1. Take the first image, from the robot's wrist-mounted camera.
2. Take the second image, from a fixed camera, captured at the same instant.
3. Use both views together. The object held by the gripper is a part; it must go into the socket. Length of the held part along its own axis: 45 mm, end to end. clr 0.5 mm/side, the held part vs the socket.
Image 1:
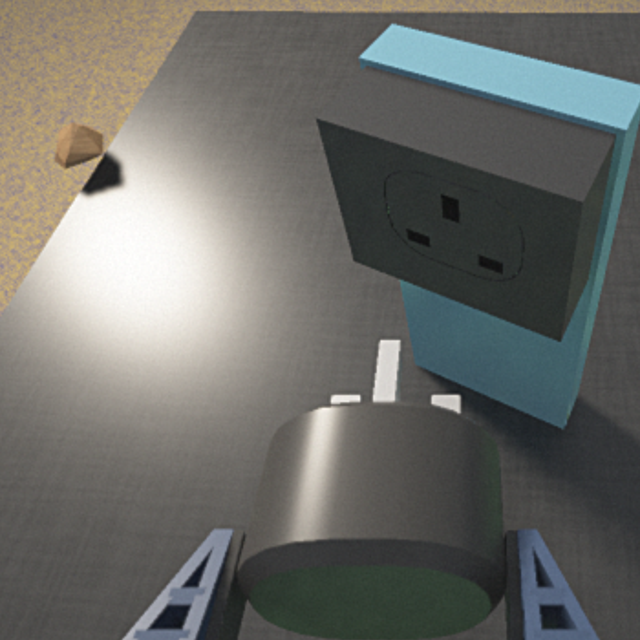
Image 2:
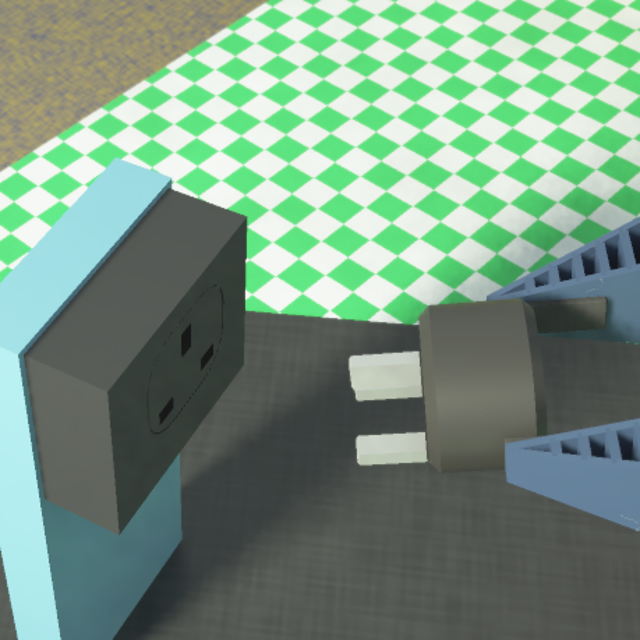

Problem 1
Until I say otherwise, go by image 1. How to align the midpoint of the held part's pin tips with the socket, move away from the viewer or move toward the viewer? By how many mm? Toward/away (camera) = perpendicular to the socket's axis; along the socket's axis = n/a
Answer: 5.9 mm away
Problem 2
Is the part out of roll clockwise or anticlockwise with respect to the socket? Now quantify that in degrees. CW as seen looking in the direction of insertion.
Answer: 0 deg
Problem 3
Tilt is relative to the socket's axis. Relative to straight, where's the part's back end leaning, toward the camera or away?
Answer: It's leaning toward the camera.
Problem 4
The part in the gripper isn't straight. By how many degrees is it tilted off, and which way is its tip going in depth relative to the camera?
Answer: 19°, tip away from the camera
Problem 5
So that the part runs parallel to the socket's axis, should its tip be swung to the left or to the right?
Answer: Right
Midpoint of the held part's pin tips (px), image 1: (394,373)
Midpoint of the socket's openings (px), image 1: (451,228)
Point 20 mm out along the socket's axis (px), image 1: (415,285)
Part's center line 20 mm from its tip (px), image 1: (385,460)
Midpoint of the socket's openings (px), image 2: (186,360)
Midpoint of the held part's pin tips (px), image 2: (352,393)
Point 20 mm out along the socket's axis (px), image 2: (253,388)
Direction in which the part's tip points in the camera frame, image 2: [-0.97, 0.07, 0.22]
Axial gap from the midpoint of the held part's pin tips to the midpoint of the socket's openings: 43.8 mm
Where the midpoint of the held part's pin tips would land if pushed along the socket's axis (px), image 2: (202,332)
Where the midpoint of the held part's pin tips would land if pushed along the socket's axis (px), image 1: (480,230)
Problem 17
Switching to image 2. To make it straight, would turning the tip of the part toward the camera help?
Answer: No
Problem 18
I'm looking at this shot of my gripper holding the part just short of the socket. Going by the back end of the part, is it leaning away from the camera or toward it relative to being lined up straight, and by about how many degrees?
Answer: Away from the camera, 10°
